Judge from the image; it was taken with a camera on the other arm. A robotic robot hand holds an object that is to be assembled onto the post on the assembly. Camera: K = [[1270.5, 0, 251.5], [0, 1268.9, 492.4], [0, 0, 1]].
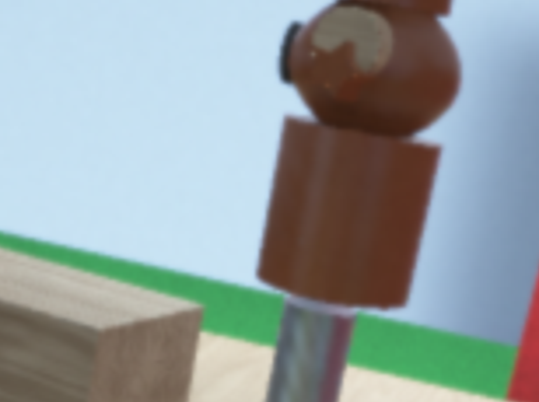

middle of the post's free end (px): (321, 305)
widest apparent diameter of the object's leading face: 155 px
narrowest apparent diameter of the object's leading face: 27 px
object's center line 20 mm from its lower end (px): (358, 155)
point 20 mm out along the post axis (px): (348, 173)
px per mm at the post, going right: 6.5
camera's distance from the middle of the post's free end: 19.7 cm
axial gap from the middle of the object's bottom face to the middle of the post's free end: 2.9 mm
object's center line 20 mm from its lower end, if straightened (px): (358, 155)
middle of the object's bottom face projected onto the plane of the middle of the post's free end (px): (327, 308)

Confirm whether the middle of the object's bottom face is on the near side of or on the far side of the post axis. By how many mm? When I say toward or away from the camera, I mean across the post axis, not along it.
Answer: Unclear from this view: probably between 10.0 mm to the near side and 3.0 mm to the far side. I'd look again from closer, or from another side.

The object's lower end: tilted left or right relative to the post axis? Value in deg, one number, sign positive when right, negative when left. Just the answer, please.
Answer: 0.2

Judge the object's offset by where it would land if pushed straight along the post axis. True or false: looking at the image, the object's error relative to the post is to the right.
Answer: True

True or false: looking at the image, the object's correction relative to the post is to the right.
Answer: False
